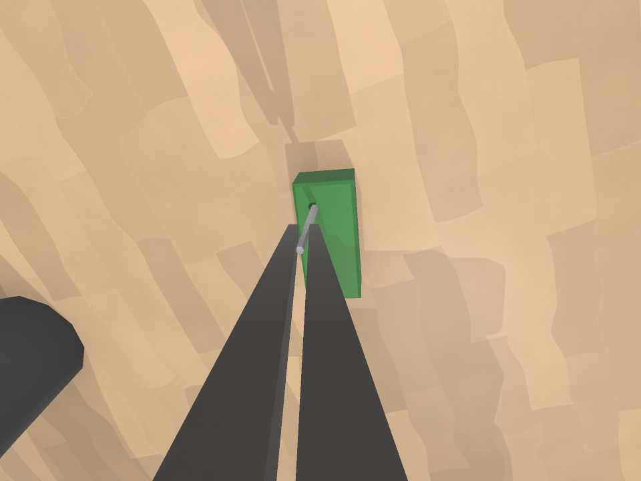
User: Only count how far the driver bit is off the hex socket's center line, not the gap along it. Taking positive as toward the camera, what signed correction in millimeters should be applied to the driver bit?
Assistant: -1.0 mm
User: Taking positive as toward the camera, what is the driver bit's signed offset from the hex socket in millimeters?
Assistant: +1.0 mm
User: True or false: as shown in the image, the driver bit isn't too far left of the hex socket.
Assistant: True
